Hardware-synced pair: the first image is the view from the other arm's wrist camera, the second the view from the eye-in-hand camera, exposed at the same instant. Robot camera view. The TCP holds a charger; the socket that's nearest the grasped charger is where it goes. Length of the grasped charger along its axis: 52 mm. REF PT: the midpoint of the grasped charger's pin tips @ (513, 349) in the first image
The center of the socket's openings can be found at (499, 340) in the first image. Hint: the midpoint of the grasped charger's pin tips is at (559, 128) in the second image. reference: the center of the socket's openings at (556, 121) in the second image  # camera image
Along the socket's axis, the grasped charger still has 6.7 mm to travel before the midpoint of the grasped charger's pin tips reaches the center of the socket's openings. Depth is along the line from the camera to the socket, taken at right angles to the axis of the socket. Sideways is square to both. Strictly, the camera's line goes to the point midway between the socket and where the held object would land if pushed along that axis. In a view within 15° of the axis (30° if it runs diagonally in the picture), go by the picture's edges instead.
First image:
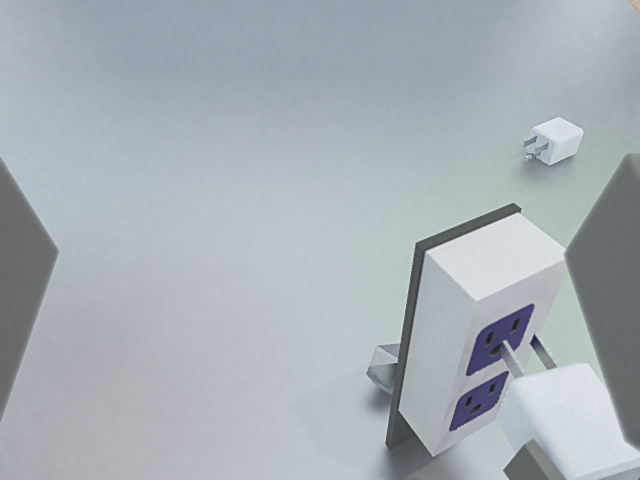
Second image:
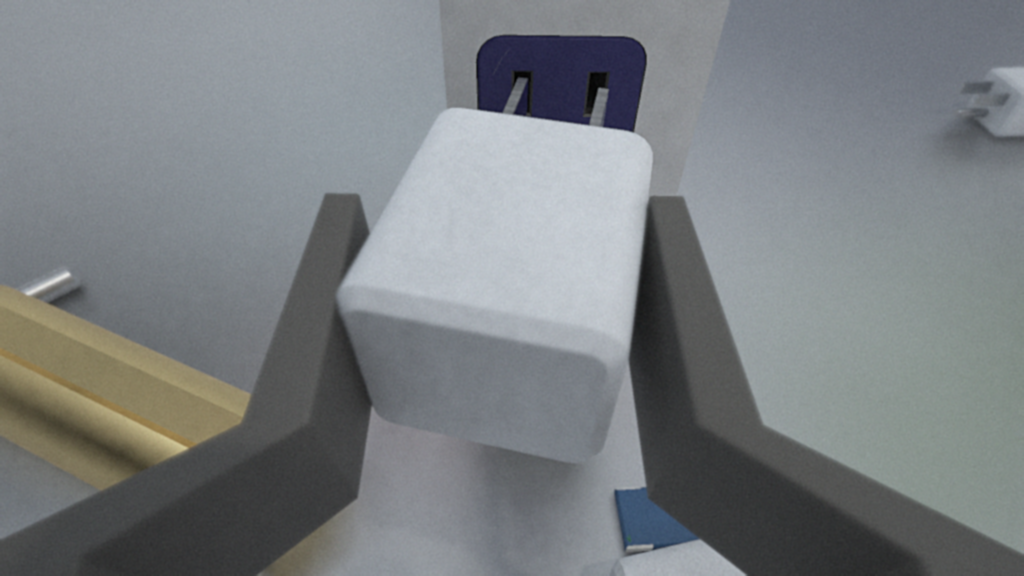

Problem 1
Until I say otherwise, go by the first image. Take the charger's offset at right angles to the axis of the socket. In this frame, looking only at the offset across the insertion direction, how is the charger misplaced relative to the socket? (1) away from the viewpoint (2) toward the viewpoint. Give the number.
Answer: 2

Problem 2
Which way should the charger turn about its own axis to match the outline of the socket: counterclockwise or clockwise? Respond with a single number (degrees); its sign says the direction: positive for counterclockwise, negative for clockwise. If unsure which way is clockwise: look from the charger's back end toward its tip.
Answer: 0
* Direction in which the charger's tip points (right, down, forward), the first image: [-0.27, -0.67, 0.69]
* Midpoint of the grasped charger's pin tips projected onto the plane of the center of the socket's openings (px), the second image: (557, 107)
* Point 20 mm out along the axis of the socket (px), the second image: (564, 190)
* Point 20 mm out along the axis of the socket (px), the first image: (539, 380)
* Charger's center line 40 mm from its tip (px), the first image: (578, 451)
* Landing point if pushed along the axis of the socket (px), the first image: (501, 336)
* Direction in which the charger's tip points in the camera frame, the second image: [0.23, -0.73, 0.64]
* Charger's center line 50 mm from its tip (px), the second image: (480, 377)

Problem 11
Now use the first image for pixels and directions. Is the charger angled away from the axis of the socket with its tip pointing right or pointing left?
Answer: Right

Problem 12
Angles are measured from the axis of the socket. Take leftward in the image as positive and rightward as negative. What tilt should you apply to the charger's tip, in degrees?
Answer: 12°
